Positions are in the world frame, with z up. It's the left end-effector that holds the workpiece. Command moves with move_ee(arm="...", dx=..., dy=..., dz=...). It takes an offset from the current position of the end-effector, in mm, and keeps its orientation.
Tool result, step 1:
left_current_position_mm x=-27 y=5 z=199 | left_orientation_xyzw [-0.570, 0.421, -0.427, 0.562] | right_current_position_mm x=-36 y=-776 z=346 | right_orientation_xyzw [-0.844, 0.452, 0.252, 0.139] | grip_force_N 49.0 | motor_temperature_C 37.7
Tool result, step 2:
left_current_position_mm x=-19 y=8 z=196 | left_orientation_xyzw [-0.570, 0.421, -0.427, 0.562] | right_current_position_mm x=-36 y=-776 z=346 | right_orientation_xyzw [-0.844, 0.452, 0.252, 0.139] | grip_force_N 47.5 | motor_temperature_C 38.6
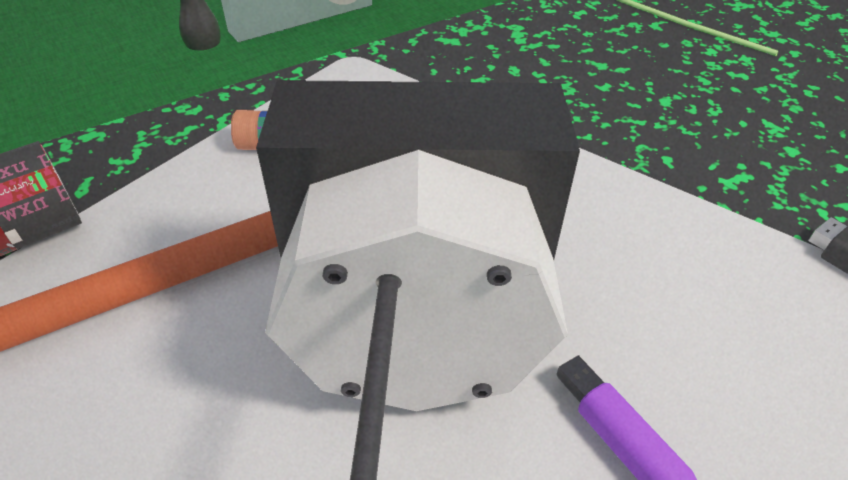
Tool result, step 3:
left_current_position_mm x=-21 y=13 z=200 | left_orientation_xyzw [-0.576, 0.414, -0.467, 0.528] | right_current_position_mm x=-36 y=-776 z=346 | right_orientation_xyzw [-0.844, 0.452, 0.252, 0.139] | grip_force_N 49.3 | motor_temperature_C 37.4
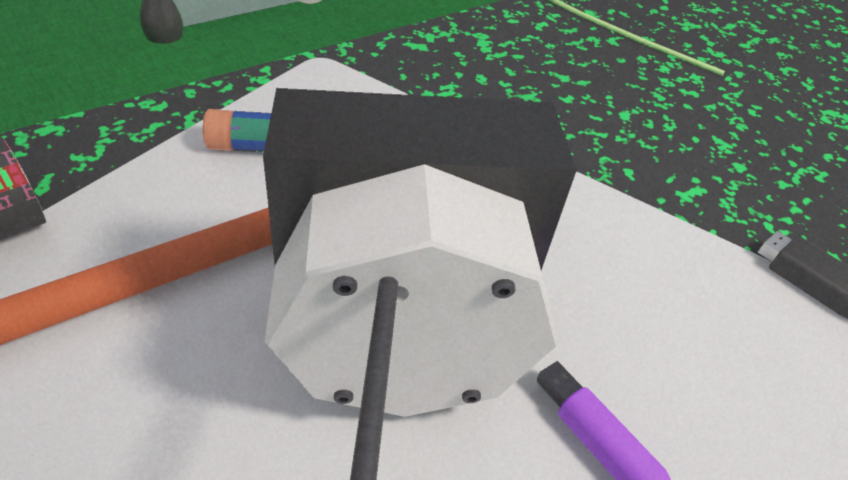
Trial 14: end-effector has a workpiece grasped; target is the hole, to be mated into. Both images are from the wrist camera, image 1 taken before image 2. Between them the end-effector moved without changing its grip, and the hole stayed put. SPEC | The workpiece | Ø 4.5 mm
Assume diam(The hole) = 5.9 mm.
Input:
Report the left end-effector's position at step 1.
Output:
x=-27 y=5 z=199
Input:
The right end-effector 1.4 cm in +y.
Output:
move_ee(arm="right", dx=0, dy=14, dz=0)
